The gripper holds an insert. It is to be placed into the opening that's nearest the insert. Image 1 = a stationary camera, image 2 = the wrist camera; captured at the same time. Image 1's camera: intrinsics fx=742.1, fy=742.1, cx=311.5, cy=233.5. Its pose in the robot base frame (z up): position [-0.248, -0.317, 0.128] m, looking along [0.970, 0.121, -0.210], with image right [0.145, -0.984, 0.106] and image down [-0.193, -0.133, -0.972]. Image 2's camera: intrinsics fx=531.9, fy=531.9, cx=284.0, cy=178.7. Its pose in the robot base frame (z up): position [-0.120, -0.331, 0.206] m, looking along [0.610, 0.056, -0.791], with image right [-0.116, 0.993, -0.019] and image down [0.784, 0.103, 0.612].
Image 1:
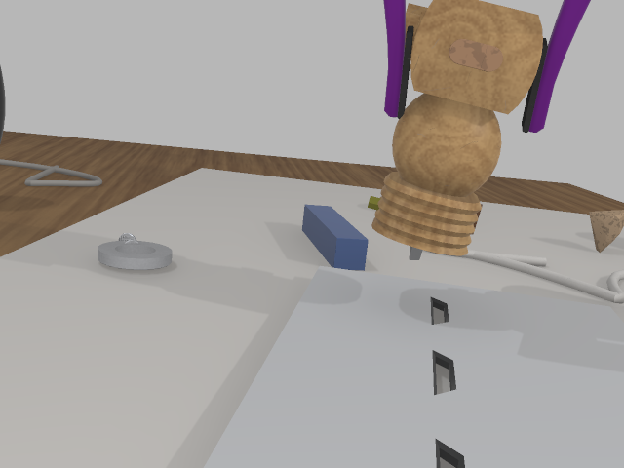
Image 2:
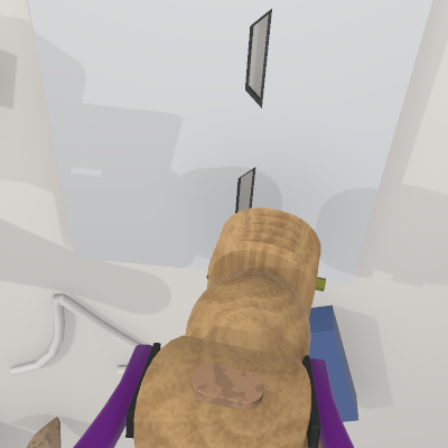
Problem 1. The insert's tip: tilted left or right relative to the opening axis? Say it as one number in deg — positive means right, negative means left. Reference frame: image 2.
8.0
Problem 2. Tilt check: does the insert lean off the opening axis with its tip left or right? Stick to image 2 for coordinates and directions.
right
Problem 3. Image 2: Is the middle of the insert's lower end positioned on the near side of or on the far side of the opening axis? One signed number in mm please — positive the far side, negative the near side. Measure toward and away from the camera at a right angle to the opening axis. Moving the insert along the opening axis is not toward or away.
2.4
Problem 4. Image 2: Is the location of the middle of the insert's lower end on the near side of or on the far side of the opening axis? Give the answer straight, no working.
far side
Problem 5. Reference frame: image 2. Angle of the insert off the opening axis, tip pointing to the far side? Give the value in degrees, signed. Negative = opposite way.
0.9
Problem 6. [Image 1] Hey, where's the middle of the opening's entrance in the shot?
[439, 311]
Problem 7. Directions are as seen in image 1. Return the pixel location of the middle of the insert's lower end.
[414, 252]
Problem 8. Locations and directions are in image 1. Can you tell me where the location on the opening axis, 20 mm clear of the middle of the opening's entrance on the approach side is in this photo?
[447, 258]
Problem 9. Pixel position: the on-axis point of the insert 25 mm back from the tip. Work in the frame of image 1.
[433, 186]
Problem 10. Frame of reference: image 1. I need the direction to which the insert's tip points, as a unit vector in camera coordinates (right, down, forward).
[-0.24, 0.94, 0.24]
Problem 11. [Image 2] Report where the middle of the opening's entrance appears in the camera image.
[244, 201]
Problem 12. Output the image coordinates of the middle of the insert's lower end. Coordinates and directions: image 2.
[271, 245]
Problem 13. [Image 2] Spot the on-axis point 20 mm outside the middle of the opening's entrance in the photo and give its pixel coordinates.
[239, 237]
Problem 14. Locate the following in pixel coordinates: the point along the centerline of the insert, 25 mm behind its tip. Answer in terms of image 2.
[258, 297]
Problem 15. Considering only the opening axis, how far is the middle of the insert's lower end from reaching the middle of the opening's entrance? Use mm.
20.0 mm
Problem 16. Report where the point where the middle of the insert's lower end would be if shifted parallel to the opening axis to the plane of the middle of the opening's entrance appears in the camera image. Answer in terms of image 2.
[273, 209]
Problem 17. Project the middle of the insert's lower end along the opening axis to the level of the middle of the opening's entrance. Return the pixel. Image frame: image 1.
[407, 304]
